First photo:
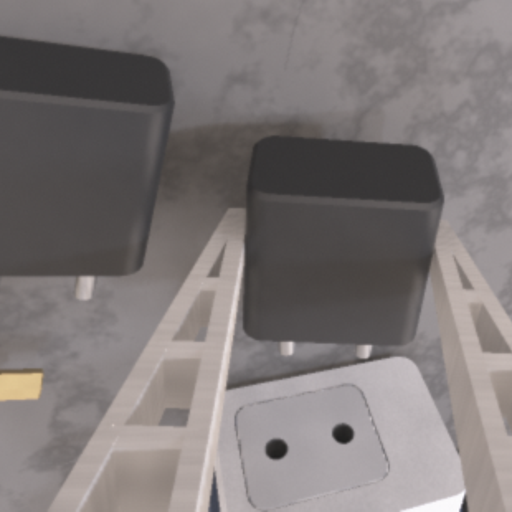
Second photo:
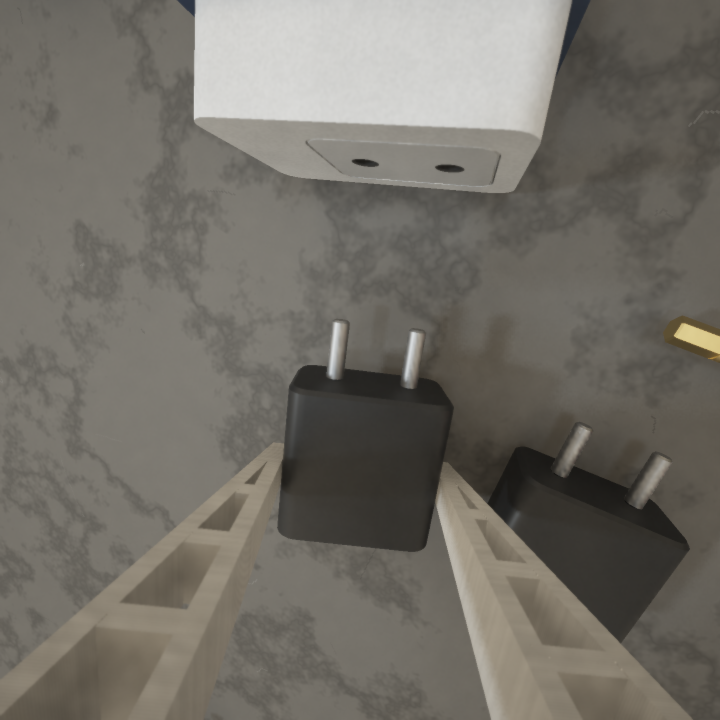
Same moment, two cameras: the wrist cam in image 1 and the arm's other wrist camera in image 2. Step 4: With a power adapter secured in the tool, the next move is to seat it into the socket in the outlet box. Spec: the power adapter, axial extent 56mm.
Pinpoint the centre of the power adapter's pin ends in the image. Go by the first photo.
(324, 351)
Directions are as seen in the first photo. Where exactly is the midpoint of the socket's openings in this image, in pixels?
(310, 441)
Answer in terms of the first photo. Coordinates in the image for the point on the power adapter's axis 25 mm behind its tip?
(333, 276)
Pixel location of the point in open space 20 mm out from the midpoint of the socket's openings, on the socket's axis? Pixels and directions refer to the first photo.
(315, 393)
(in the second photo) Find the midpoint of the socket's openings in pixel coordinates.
(406, 165)
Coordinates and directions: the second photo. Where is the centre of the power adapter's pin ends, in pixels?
(379, 324)
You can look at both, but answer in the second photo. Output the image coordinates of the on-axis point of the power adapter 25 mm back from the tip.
(366, 418)
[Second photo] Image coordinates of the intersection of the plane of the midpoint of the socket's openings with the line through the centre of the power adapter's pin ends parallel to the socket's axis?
(402, 165)
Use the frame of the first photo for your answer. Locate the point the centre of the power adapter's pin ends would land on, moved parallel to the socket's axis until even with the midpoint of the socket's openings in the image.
(313, 440)
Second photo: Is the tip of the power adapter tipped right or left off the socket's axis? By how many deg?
0°
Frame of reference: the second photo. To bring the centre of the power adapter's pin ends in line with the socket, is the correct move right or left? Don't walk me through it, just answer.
right
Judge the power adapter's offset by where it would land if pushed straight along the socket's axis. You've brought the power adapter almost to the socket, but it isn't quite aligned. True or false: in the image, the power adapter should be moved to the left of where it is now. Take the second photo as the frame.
False
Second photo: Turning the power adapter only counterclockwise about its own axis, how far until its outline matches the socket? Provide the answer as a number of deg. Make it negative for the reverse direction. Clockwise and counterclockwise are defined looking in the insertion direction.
16
